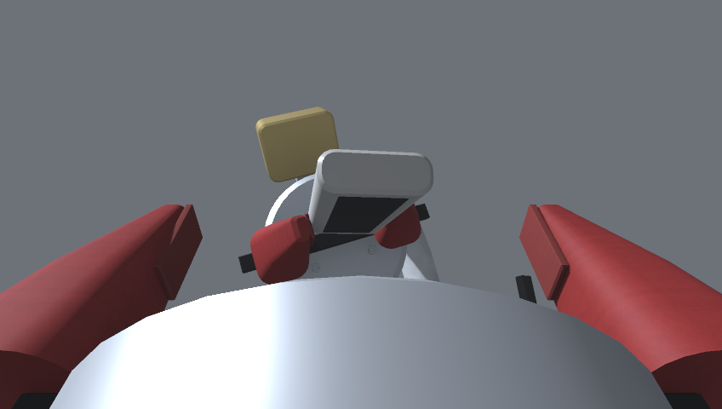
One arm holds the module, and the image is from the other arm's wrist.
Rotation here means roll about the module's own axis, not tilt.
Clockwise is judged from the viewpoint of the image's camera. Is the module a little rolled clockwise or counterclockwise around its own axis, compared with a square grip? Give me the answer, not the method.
clockwise
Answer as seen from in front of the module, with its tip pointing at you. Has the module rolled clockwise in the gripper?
yes
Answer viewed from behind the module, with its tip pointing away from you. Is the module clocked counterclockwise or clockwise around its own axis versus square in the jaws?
counterclockwise
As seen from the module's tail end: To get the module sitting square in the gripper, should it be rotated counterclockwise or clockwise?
clockwise
